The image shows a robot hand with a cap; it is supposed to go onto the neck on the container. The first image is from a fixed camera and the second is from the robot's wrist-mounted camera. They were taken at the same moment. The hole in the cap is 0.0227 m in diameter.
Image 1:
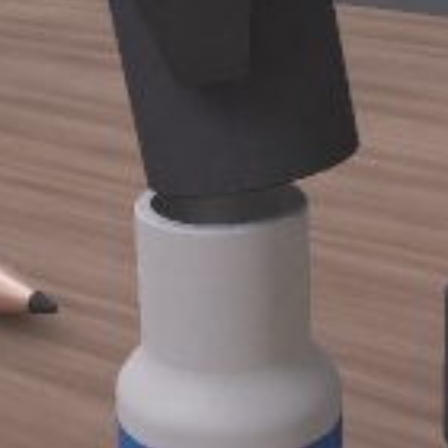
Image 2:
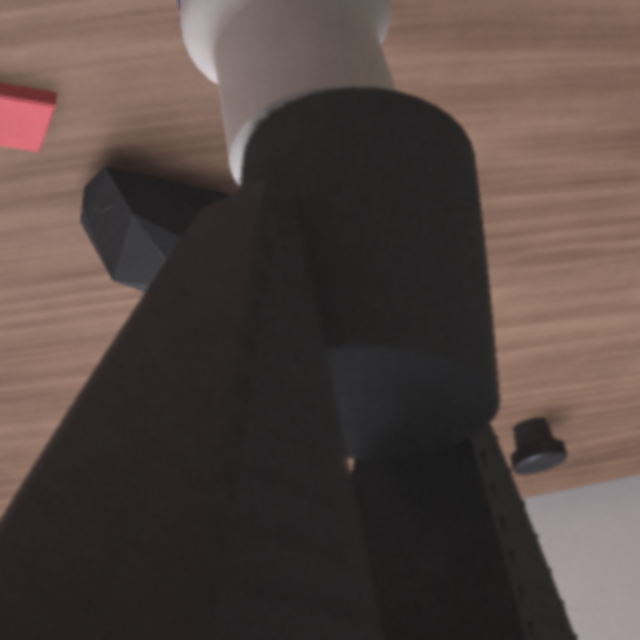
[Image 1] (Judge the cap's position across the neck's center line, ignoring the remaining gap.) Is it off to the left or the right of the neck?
right
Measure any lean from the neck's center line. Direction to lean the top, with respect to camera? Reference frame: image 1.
Toward the camera.
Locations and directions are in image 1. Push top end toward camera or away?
toward
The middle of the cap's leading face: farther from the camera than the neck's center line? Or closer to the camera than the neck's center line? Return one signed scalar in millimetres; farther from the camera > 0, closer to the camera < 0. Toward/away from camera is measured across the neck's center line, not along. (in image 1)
-0.2
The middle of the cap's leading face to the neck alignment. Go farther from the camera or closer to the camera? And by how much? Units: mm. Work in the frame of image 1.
0.2 mm farther
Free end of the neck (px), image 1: (220, 199)
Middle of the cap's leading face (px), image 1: (253, 165)
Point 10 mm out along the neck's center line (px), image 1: (217, 123)
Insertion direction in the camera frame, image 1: [0.07, 0.93, 0.35]
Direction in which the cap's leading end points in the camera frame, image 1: [0.21, 0.95, 0.23]
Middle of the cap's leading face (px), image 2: (358, 167)
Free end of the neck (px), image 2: (321, 155)
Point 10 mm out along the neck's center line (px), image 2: (337, 221)
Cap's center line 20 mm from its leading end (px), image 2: (360, 319)
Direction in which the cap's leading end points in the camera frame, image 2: [0.04, -0.88, 0.47]
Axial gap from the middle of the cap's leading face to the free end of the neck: 4.5 mm
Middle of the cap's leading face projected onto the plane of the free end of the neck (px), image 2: (351, 139)
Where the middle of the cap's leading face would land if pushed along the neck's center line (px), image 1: (254, 199)
